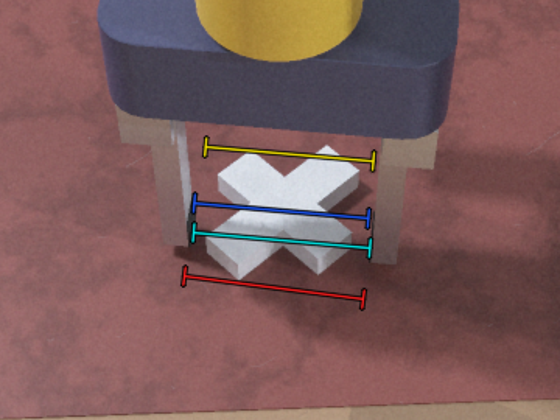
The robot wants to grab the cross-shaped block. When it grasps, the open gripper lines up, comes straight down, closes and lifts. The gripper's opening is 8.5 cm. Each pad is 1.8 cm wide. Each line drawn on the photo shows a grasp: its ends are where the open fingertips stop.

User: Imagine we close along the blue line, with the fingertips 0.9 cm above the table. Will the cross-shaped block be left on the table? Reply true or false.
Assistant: false
